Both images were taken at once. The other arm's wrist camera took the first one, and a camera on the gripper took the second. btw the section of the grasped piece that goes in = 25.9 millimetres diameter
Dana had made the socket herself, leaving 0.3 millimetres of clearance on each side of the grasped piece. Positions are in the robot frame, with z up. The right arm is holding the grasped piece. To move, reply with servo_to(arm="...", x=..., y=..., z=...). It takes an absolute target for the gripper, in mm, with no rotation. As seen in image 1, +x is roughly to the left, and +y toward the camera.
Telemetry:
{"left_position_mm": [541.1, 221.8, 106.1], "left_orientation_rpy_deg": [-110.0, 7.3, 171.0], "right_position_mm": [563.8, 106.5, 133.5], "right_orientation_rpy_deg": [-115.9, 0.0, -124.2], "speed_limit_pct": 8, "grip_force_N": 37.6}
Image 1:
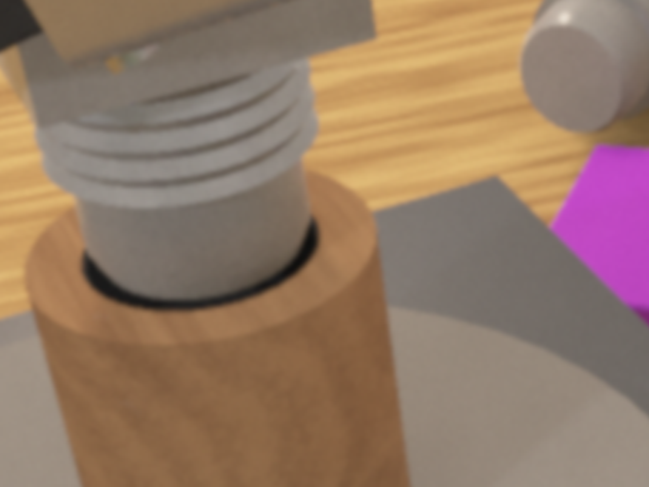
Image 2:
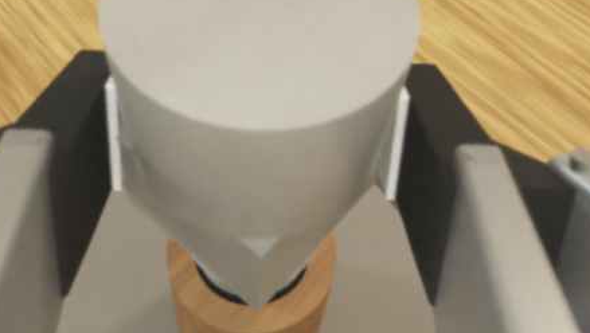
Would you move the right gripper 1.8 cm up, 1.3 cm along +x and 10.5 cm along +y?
servo_to(arm="right", x=576.8, y=211.5, z=151.5)
